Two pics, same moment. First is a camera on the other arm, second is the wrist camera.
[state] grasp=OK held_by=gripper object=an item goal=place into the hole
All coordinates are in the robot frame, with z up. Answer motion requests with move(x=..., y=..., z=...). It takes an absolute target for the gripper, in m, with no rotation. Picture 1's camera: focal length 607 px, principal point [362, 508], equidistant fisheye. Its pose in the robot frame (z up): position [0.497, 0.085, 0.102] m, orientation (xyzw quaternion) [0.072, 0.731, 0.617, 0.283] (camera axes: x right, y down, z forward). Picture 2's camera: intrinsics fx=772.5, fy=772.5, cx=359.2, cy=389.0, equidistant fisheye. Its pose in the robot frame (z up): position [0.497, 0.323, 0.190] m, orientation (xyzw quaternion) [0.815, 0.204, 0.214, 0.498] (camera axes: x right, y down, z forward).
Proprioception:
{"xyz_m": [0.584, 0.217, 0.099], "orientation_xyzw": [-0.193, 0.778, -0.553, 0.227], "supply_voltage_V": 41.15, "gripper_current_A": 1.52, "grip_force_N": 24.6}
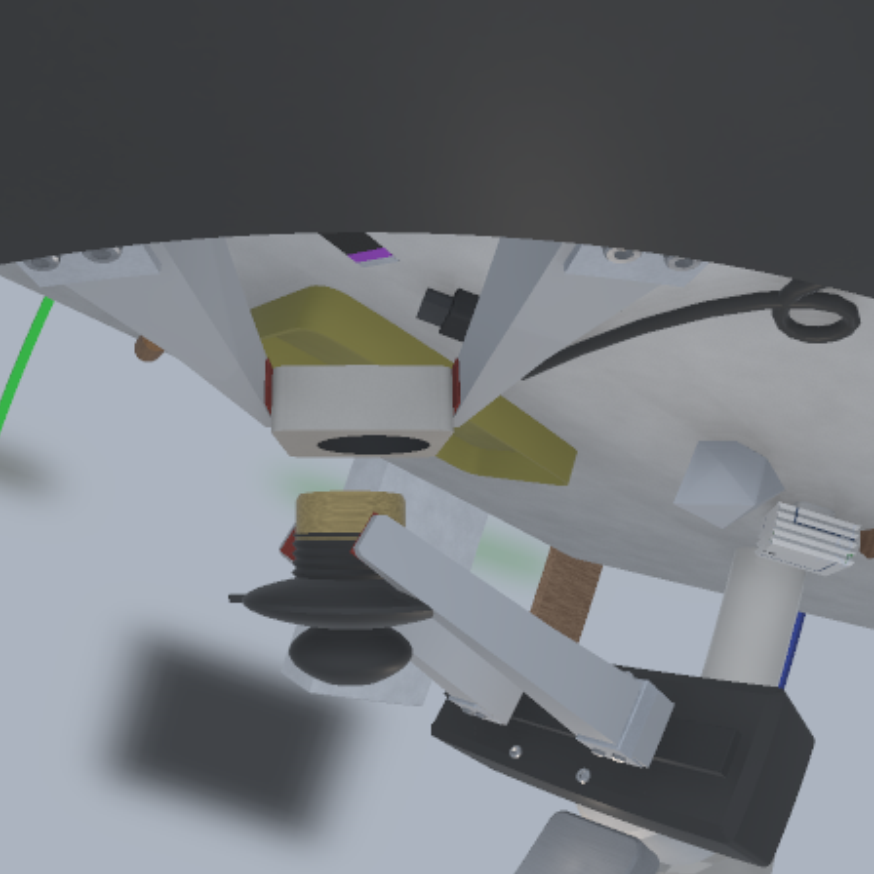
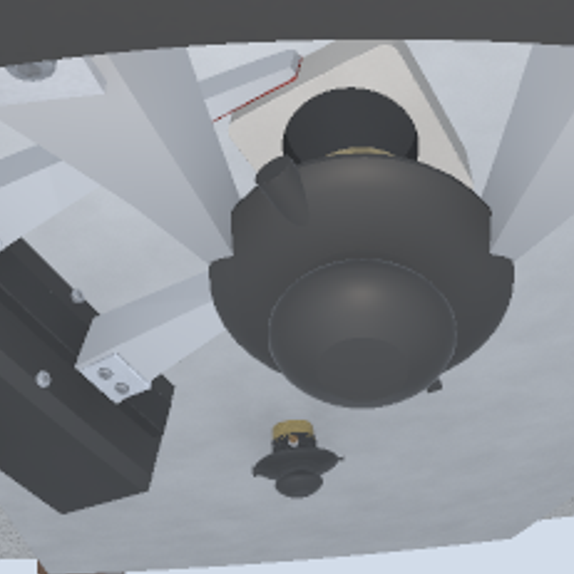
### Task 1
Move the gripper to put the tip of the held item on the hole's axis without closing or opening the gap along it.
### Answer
move(x=0.579, y=0.221, z=0.097)
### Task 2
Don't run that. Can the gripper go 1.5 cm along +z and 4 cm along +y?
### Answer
move(x=0.584, y=0.257, z=0.114)
